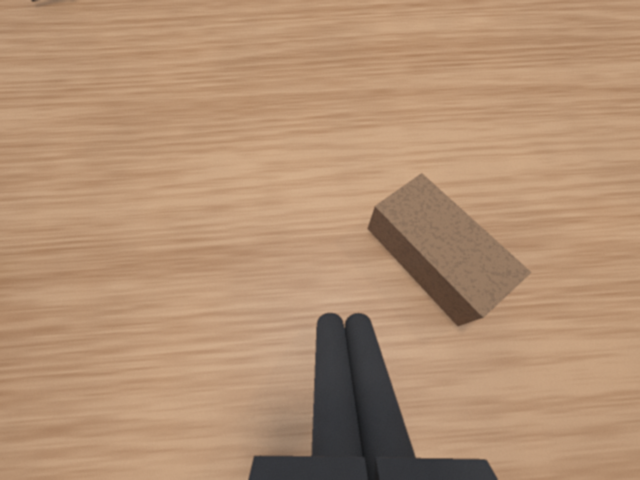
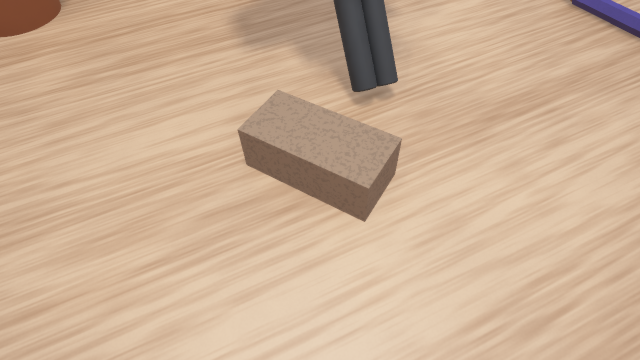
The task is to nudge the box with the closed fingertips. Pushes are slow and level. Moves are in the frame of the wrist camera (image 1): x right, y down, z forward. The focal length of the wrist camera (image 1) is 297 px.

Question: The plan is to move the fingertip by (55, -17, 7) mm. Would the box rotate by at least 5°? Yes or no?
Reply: Yes

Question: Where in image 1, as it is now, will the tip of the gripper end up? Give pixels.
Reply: (464, 286)

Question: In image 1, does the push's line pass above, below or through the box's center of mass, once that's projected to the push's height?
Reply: Below it
